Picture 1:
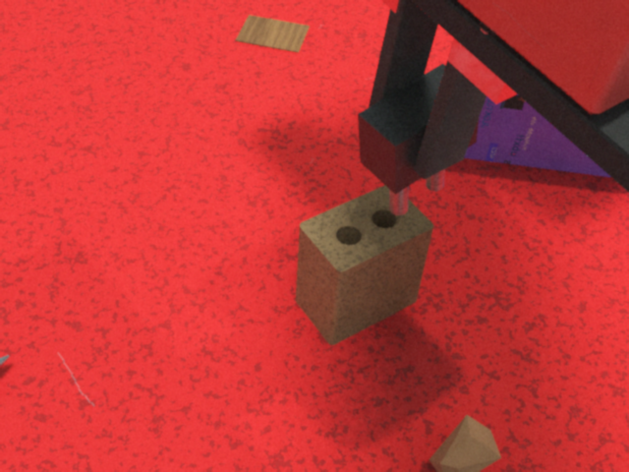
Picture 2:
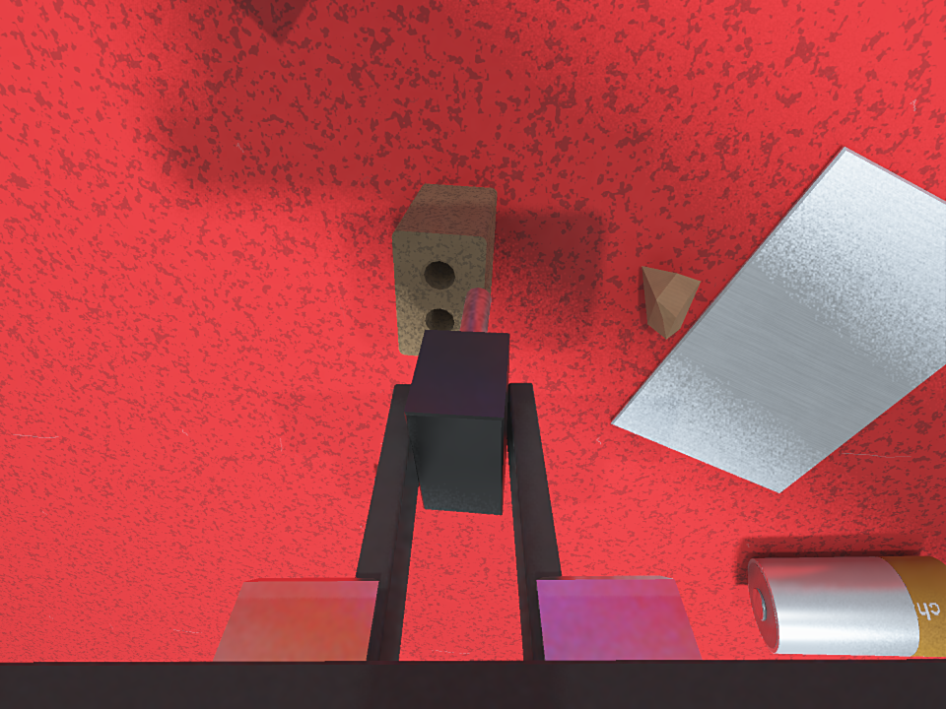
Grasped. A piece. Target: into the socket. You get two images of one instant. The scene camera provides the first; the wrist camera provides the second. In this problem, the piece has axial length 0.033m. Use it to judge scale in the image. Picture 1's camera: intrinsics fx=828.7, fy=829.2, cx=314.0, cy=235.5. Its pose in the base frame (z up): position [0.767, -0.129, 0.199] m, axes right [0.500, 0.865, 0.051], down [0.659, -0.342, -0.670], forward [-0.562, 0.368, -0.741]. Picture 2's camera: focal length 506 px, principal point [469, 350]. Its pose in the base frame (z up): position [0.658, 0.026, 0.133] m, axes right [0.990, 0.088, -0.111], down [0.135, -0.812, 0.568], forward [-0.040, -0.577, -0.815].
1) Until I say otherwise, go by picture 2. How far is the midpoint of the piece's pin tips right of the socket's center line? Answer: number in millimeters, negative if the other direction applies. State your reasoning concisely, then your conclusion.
Tip at [479, 322], socket at [439, 300]
Gap along the axis ≈ 17.5 mm
Pushed straight in, it lands at [486, 281]
Its miss has a component of 41.2 px right
Scale that way ≈ 4.46 px/mm
Offset = 41.2 / 4.46 = 9.2 mm
=> +9.2
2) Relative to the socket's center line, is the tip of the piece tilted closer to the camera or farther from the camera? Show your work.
If it were straight, the piece would be seen about 32° from end-on
It's seen about 41° from end-on
Its back end leans 41 - 32 = 9° farther from the camera, so its tip points closer to the camera
=> closer
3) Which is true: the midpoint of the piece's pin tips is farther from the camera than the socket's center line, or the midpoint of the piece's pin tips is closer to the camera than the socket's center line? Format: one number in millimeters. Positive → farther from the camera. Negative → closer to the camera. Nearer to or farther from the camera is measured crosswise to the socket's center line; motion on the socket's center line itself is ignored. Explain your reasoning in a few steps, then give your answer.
Picture 2: tip at [479, 322], socket at [439, 300]
Picture 1: tip at [417, 196], socket at [367, 225]
Let g be the gap along the axis, d the offset away from picture 2's camera, and s the offset to the right in picture 2
s ≈ 9.2 mm
In picture 2 it looks 1.6 mm out along the axis: 0.51 g + 0.86 d - 0.07 s = 1.6
In picture 1 it looks 9.1 mm out along the axis: 0.69 g - 0.37 d - 0.63 s = 9.1
Solving: g = 17.4 mm, d = -7.7 mm
=> -7.7
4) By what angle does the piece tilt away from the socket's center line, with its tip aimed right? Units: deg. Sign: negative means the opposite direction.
-2
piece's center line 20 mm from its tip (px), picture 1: [418, 142]
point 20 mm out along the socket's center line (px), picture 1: [374, 172]
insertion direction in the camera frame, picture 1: [-0.05, 0.67, 0.74]
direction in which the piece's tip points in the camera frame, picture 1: [0.08, 0.59, 0.80]
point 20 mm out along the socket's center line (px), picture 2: [422, 350]
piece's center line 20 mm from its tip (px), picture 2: [468, 402]
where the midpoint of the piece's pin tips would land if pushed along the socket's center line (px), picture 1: [407, 242]
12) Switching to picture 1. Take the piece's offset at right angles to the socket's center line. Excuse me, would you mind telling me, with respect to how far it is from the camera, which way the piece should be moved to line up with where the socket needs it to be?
Farther from the camera
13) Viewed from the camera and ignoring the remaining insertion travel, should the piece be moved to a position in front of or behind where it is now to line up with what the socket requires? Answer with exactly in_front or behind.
behind
